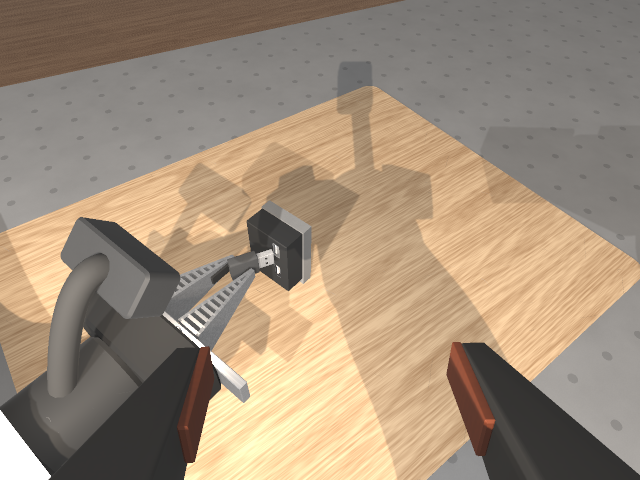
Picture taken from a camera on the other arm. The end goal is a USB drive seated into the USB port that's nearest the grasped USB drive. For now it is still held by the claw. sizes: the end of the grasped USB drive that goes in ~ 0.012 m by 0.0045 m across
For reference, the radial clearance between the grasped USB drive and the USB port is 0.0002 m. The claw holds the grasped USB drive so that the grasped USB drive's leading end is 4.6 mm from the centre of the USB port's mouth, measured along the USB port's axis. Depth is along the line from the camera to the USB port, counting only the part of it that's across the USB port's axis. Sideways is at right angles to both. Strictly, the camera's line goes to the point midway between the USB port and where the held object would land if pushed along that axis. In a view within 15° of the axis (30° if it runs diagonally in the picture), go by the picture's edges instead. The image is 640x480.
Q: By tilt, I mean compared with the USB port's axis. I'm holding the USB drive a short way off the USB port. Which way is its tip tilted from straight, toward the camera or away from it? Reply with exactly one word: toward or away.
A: toward
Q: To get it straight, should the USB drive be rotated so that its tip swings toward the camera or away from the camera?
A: Away from the camera
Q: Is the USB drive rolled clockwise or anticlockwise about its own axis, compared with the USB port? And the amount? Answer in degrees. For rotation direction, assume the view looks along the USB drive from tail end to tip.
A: Unclear from this view: somewhere between 17.0 deg clockwise and 12.0 deg anticlockwise. A closer look or another angle would help.
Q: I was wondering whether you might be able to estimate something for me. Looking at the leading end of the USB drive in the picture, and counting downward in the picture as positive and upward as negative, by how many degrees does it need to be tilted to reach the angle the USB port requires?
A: -22.8°
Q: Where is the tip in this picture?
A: (273, 256)
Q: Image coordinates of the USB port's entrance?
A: (276, 250)
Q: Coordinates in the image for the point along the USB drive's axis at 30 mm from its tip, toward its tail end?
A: (233, 269)
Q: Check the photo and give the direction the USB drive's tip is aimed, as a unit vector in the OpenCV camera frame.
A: [0.91, -0.30, 0.28]
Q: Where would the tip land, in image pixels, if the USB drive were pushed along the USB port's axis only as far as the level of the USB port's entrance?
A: (277, 252)
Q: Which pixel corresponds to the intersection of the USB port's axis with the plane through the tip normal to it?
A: (271, 254)
